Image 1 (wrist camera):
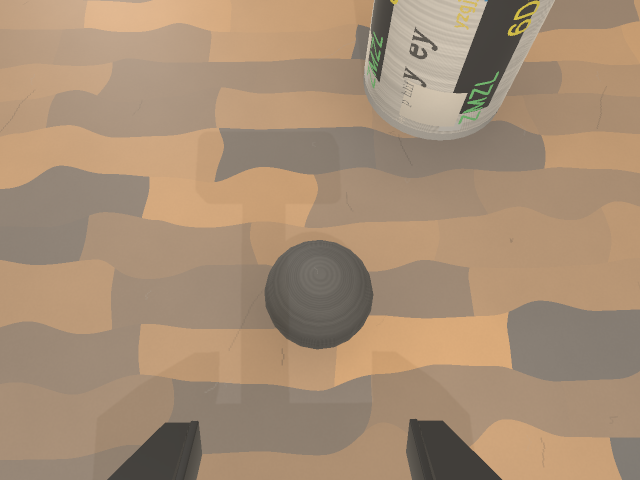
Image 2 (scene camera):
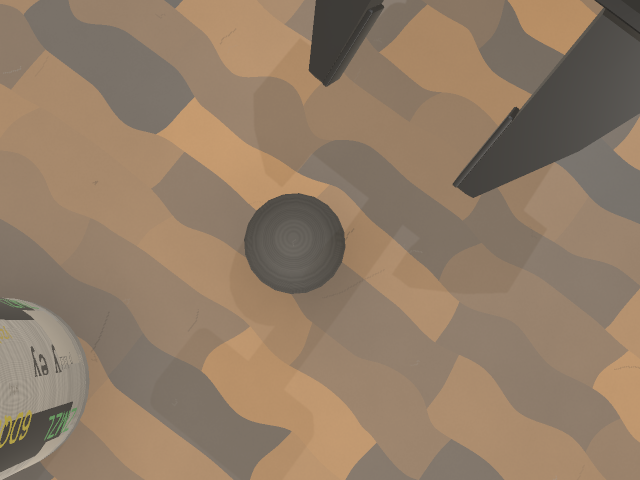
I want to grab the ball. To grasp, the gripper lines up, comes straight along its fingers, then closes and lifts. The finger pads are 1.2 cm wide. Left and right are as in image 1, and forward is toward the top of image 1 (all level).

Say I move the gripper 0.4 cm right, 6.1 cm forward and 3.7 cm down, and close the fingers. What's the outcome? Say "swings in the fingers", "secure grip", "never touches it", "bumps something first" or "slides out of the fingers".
secure grip

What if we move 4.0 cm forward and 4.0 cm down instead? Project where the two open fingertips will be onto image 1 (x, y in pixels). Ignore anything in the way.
[231, 328] and [379, 327]

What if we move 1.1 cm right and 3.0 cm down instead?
[254, 445] and [425, 443]

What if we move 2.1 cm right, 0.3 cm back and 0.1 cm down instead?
[281, 451] and [487, 449]

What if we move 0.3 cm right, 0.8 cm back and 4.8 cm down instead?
[234, 474] and [393, 472]
